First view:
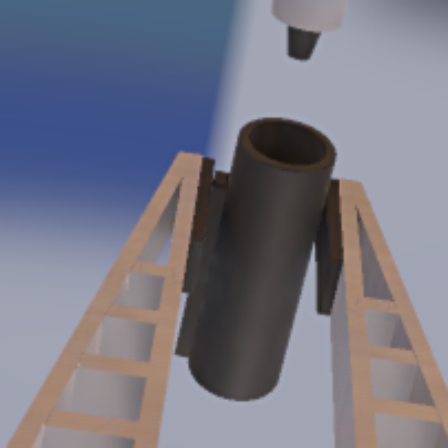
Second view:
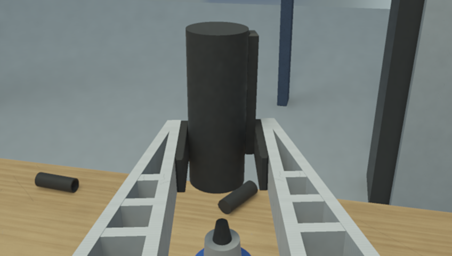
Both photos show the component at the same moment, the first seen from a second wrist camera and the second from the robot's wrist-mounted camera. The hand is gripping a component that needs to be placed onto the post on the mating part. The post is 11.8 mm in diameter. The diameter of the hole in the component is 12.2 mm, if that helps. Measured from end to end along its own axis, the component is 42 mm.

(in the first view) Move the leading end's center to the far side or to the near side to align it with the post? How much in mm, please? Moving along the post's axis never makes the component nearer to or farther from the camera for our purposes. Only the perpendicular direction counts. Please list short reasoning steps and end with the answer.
The first view: leading end at (288, 142), post at (298, 55)
The second view: leading end at (216, 179), post at (221, 221)
Let g be the gap along the axis, d the offset away from the first view's camera, and s the offset to the right in the first view
s ≈ 1.1 mm
In the first view it looks 13.1 mm out along the axis: 0.92 g - 0.4 d = 13.1
In the second view it looks 11.5 mm out along the axis: 0.79 g + 0.61 d - 0.05 s = 11.5
Solving: g = 14.4 mm, d = 0.3 mm
Answer: 0.3 mm to the near side

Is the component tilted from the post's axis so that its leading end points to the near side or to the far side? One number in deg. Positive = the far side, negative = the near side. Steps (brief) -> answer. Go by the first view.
Leading end at (288, 142)
30 mm back along its center line: (248, 305)
If it were straight, that would be at (253, 310)
The difference has a component of 4.0 px to the far side
At about 3.88 px/mm, that's 4.0 / 3.88 = 1.0 mm
Its rear end leans asin(1.0 / 30) = 2° that way, so its leading end points to the near side
Answer: -2

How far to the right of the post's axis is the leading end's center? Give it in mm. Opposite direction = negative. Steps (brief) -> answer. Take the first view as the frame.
Leading end at (288, 142), post at (298, 55)
Gap along the axis ≈ 14.5 mm
Pushed straight on, it lands at (306, 56)
Its miss has a component of 7.2 px right
Scale that way ≈ 6.78 px/mm
Offset = 7.2 / 6.78 = 1.1 mm
Answer: 1.1

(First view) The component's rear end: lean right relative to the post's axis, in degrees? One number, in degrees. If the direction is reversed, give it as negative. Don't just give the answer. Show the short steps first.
Leading end at (288, 142)
30 mm back along its center line: (248, 305)
If it were straight, that would be at (253, 310)
The difference has a component of 5.4 px left
At about 6.3 px/mm, that's 5.4 / 6.3 = 0.9 mm
Its rear end leans asin(0.9 / 30) = 2° that way, so its leading end points right
Answer: -2
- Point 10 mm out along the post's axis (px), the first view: (286, 115)
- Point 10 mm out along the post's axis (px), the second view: (221, 193)
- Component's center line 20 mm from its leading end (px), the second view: (217, 113)
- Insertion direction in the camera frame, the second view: [0.01, 0.89, 0.45]
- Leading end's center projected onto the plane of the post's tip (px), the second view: (218, 221)

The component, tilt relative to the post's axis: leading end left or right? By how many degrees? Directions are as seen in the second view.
1° left
